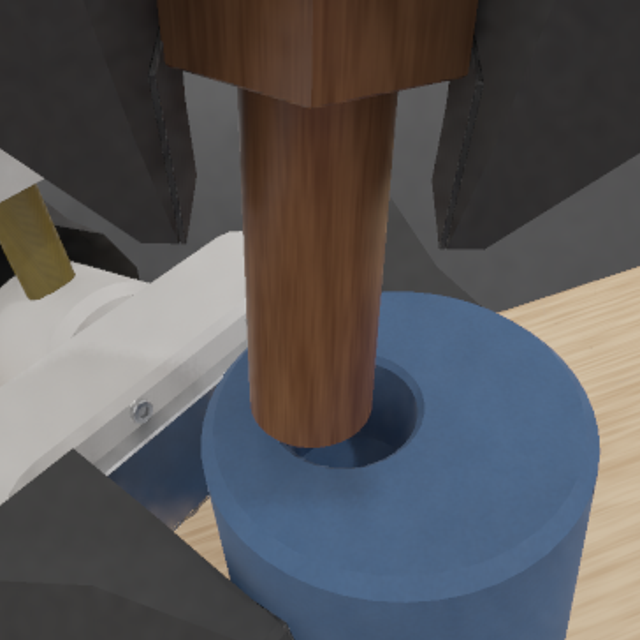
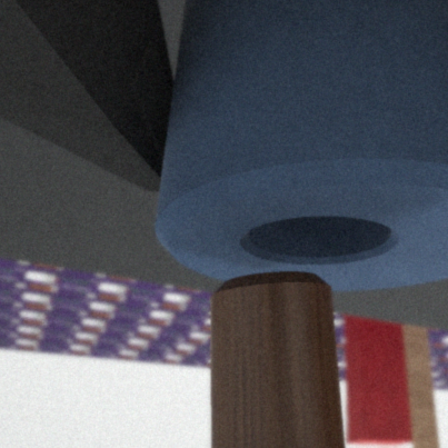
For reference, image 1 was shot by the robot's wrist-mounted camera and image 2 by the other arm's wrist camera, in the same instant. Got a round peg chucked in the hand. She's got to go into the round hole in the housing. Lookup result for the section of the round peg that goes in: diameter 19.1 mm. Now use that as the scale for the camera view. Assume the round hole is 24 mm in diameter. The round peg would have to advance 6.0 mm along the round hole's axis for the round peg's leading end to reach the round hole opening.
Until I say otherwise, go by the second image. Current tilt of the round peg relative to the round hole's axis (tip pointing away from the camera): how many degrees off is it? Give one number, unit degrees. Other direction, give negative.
-4
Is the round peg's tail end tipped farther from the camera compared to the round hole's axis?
Yes
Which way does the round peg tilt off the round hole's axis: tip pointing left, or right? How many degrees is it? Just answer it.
Left, 4°
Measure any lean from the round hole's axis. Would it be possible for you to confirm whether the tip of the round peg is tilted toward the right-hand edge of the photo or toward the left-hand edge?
It is tilted toward the left-hand edge.
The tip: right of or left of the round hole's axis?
Left
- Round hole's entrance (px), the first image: (346, 405)
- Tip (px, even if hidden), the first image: (311, 408)
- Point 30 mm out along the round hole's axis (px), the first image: (334, 262)
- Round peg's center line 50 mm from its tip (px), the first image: (317, 122)
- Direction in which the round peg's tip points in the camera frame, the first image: [-0.03, 0.82, 0.57]
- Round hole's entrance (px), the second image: (320, 243)
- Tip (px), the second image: (271, 280)
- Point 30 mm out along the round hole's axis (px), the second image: (323, 446)
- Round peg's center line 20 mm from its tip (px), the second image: (277, 416)
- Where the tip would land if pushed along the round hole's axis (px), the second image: (272, 245)
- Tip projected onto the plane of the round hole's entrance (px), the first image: (314, 434)
